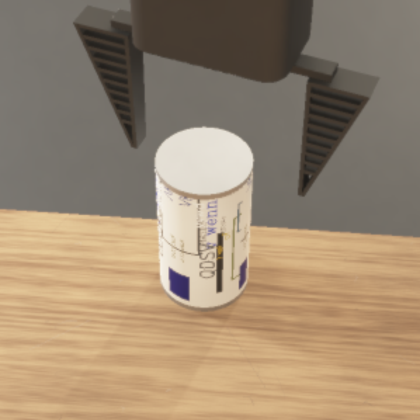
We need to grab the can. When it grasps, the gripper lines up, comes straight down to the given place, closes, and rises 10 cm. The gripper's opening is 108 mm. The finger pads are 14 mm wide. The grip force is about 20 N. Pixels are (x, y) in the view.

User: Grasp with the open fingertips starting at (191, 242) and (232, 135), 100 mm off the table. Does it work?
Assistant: Yes
